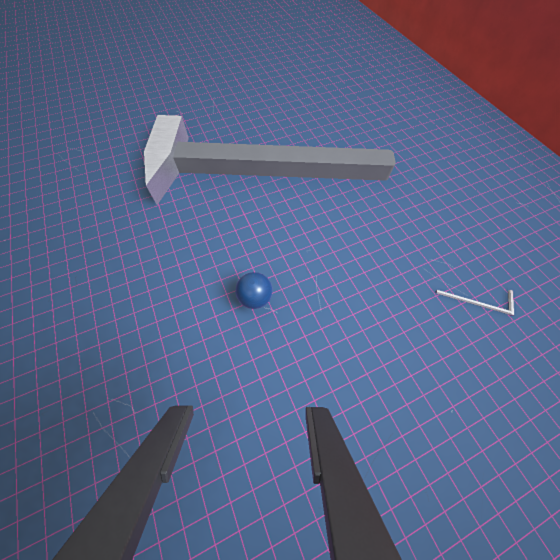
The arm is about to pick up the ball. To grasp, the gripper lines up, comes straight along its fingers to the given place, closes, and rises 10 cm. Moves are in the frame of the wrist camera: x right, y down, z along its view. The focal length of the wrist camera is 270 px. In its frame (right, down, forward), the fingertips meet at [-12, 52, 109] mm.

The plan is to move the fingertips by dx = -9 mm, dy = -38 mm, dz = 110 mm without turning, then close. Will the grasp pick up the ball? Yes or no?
No

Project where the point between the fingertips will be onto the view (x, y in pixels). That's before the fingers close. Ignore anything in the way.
[254, 297]

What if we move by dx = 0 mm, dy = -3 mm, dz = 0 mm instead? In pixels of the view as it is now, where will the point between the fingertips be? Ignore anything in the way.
[249, 403]

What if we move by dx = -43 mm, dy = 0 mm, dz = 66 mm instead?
[195, 360]

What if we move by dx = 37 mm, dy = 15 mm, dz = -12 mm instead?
[348, 467]

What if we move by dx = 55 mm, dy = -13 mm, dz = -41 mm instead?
[450, 436]

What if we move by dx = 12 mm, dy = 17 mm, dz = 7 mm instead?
[279, 441]

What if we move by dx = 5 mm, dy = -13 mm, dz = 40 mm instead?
[266, 351]

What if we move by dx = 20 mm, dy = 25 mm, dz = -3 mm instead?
[300, 477]

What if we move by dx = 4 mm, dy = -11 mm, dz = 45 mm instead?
[265, 352]
